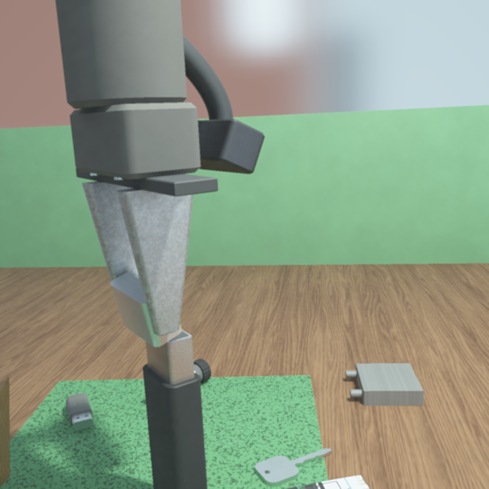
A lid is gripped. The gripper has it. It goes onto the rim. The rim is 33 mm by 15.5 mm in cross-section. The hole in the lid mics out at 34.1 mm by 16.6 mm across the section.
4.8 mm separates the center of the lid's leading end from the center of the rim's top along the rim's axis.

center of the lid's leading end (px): (152, 327)
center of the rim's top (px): (167, 331)
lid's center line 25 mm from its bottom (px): (141, 290)
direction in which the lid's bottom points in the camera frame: [0.15, 0.86, 0.48]
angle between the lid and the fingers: 17 degrees
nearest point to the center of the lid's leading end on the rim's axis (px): (166, 323)
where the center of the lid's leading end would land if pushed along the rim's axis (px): (152, 335)
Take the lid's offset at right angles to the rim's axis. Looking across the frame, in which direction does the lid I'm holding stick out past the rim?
To the left.
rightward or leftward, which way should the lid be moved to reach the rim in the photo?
rightward
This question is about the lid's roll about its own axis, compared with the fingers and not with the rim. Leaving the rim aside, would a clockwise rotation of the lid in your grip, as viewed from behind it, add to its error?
No
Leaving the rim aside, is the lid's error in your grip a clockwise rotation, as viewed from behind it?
No
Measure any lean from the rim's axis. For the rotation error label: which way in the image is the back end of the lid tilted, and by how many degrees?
Left, 9°
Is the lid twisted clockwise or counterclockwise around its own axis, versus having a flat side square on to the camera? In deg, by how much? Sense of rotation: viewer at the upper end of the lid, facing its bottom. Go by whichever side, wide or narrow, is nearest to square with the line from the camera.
counterclockwise, 25 degrees
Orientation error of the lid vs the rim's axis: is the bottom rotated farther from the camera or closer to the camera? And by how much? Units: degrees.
farther, 15 degrees
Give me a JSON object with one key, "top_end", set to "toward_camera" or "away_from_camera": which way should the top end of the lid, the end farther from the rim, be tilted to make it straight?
{"top_end": "away_from_camera"}
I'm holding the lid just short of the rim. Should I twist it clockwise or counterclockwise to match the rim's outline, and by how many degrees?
Clockwise, 7 degrees.
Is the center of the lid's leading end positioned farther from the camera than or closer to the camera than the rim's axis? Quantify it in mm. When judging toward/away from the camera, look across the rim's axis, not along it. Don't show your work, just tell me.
closer, 4 mm
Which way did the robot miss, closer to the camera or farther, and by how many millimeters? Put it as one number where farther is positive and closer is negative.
-4 mm
